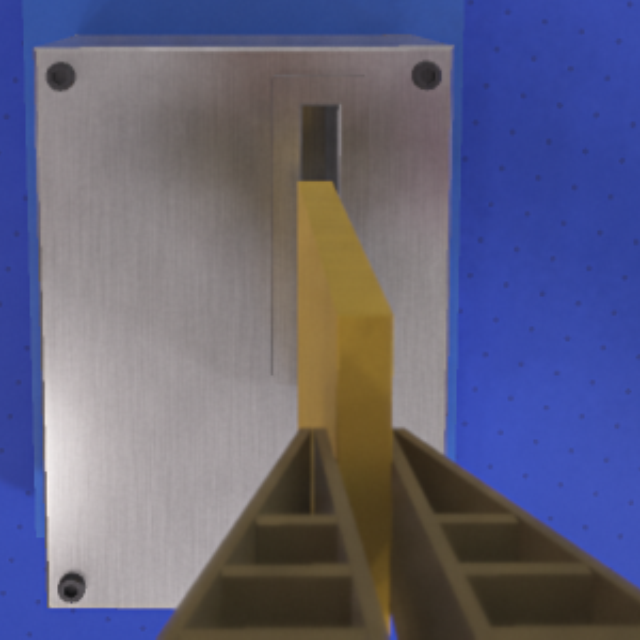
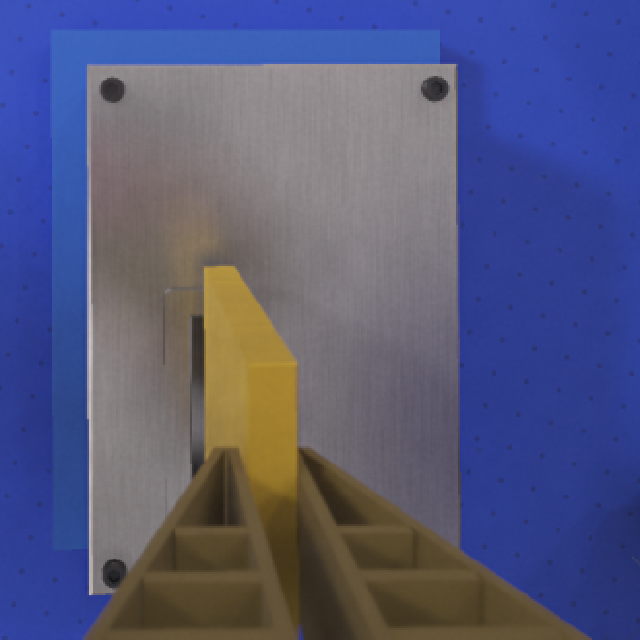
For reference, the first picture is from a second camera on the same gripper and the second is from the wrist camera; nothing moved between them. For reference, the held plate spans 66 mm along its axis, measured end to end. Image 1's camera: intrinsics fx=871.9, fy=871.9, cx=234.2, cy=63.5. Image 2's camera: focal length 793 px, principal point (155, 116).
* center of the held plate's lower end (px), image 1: (314, 309)
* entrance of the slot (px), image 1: (320, 232)
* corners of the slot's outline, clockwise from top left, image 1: (302, 105), (338, 105), (337, 355), (301, 355)
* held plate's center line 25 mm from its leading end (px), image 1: (327, 367)
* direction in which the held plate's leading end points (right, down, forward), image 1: [0.01, -0.09, 1.00]
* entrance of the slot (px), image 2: (208, 432)
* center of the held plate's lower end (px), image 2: (219, 384)
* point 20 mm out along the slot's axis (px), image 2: (217, 473)
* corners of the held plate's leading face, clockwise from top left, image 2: (203, 266), (233, 265), (234, 502), (204, 502)
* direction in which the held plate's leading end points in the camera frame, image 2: [-0.02, 0.01, 1.00]
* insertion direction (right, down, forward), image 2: [-0.02, 0.01, 1.00]
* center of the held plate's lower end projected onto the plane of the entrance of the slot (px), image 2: (215, 373)
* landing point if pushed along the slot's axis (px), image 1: (311, 296)

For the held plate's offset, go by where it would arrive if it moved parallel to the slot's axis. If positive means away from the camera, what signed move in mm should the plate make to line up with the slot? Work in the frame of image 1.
-11.8 mm

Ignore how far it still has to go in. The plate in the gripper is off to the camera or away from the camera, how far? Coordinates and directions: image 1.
Away from the camera, 11.8 mm.

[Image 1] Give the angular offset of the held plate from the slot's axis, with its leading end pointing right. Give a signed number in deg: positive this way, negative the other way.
0.0

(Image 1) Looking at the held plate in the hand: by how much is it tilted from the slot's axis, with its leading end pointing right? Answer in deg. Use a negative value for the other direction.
0.0

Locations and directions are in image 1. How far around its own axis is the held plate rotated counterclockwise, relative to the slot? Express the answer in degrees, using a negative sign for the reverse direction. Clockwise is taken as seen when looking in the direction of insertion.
0.0
